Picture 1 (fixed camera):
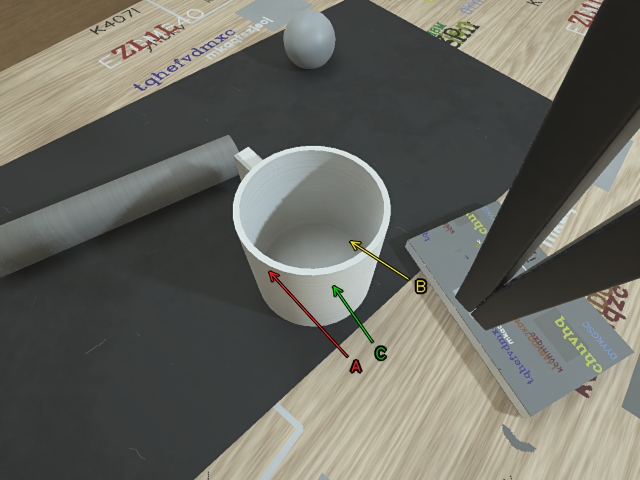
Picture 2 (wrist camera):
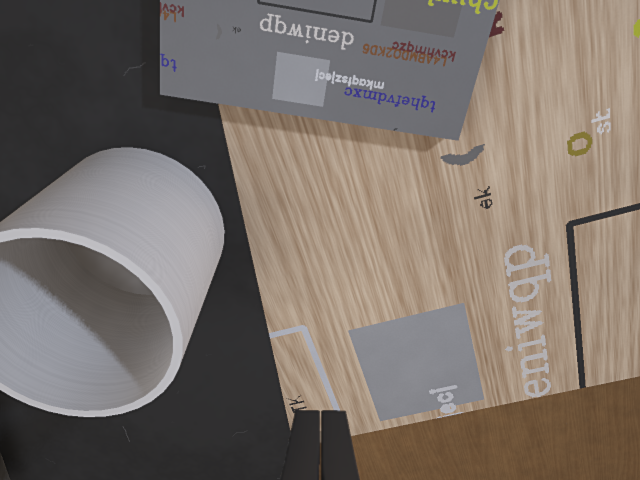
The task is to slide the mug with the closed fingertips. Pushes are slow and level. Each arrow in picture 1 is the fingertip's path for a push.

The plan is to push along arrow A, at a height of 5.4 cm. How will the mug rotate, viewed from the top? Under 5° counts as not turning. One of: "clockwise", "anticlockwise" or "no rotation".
clockwise
